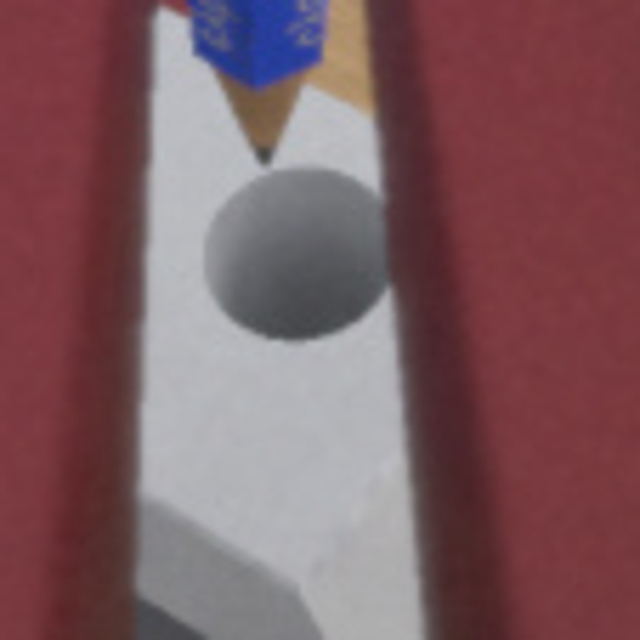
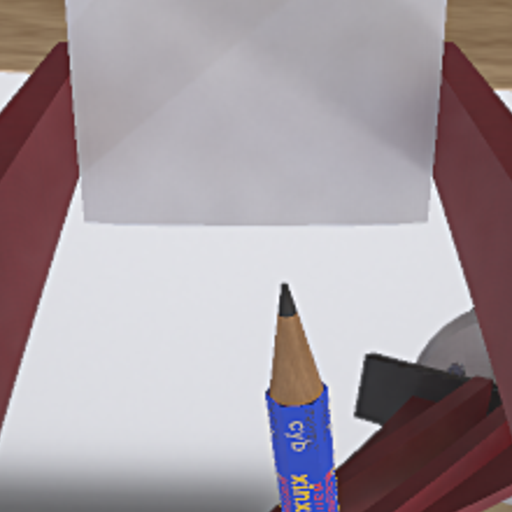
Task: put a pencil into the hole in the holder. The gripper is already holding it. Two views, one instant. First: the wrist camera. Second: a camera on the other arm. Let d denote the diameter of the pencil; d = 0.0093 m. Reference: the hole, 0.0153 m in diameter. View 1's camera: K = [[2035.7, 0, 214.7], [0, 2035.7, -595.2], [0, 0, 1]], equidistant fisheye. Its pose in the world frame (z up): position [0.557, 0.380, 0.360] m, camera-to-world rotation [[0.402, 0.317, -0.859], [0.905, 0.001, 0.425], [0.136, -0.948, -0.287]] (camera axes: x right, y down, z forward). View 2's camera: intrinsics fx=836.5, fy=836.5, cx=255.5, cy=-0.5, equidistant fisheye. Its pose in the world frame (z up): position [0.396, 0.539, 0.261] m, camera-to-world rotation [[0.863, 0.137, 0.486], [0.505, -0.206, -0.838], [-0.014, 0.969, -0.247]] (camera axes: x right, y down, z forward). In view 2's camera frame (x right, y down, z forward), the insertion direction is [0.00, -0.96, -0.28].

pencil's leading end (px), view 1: (264, 160)
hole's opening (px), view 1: (299, 252)
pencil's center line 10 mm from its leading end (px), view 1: (262, 93)
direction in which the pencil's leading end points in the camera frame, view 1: [0.03, 0.74, 0.67]
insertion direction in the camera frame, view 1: [0.17, 0.73, 0.66]
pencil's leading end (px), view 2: (284, 284)
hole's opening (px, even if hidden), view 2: (285, 176)
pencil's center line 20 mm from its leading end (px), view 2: (296, 394)
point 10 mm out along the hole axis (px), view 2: (284, 241)
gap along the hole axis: 17 mm
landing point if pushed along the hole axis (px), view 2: (286, 174)
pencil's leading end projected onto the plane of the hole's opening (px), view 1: (297, 257)

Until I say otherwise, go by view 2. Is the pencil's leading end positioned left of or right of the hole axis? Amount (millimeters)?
0 mm

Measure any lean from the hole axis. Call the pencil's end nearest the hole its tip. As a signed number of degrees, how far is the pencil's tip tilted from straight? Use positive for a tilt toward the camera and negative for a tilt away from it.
-4°

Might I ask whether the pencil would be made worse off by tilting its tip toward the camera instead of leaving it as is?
No

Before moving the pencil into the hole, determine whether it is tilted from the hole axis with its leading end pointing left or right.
left

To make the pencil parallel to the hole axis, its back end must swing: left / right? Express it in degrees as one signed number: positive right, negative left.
-6
